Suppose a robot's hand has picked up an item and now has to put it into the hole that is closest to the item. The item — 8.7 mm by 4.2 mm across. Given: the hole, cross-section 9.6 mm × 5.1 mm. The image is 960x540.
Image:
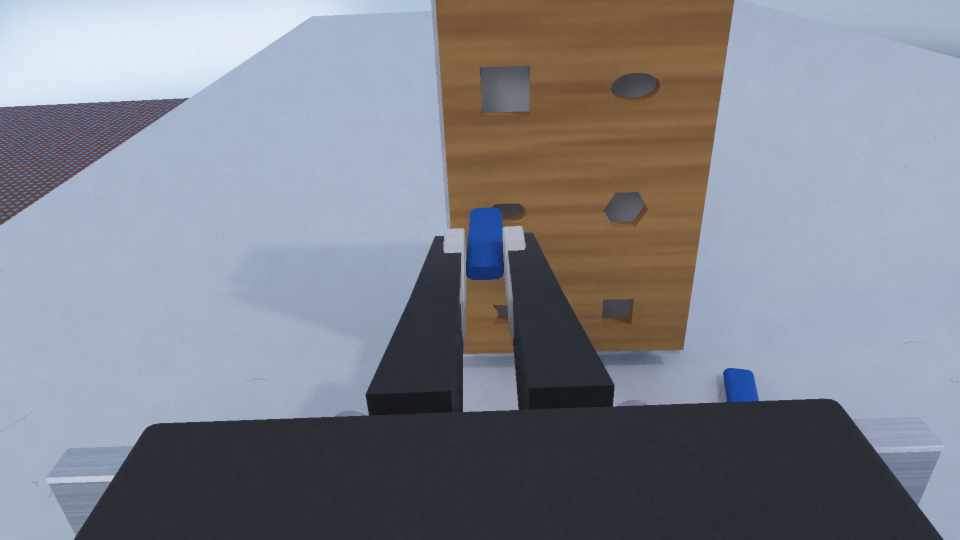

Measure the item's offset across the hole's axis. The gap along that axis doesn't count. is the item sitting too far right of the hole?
no
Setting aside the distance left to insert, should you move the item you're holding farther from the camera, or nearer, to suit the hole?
Farther
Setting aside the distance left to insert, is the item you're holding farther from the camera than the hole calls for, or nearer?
Nearer
